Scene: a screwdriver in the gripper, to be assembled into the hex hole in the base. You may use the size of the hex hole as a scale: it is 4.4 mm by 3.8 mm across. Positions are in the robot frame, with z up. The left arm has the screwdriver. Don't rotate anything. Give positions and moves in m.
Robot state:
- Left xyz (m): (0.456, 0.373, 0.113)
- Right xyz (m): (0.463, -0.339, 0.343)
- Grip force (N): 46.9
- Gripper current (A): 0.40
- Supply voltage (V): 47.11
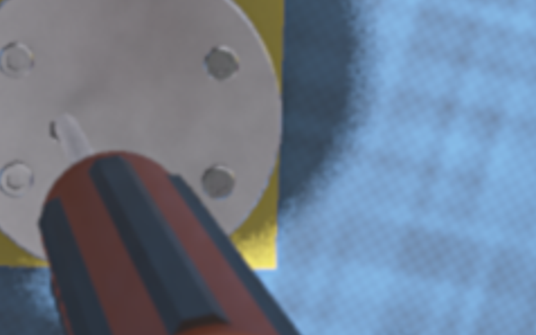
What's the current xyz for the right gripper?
(0.463, -0.339, 0.343)
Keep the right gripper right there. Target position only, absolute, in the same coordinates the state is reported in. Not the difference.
(0.463, -0.339, 0.343)
